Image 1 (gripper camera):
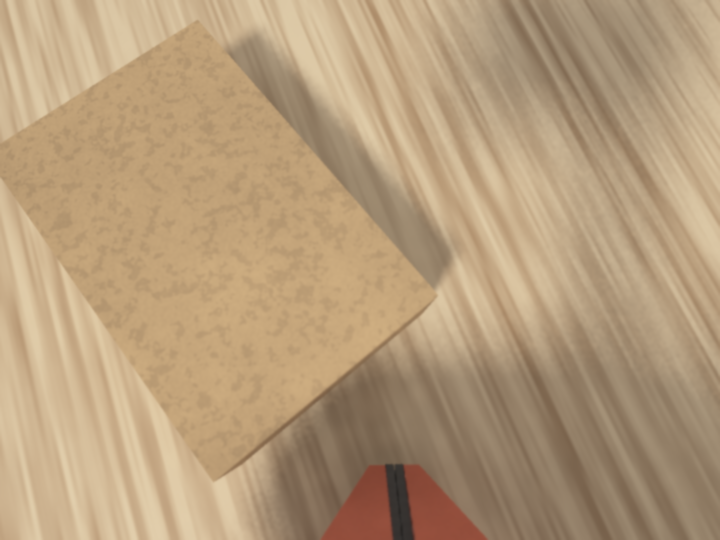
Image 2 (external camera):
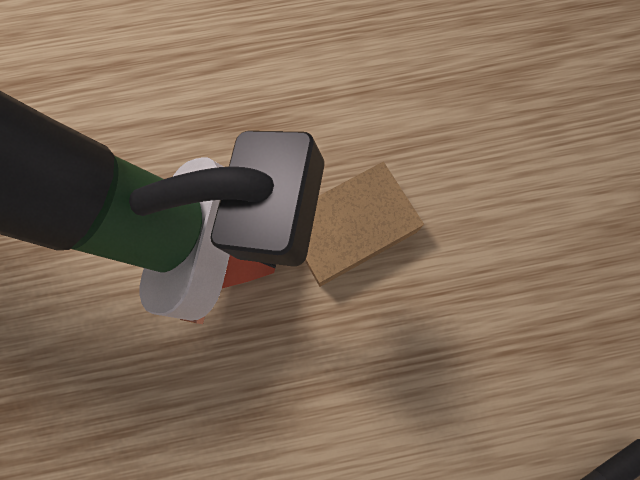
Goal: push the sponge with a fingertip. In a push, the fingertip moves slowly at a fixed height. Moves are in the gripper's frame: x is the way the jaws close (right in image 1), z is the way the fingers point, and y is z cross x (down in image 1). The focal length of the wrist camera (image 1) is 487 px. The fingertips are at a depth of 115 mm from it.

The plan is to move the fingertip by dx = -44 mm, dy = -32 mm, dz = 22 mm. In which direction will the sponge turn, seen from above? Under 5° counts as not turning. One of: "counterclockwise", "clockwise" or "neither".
clockwise

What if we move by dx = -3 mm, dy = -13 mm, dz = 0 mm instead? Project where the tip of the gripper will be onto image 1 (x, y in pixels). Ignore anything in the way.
[381, 446]

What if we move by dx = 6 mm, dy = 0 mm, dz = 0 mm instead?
[417, 490]
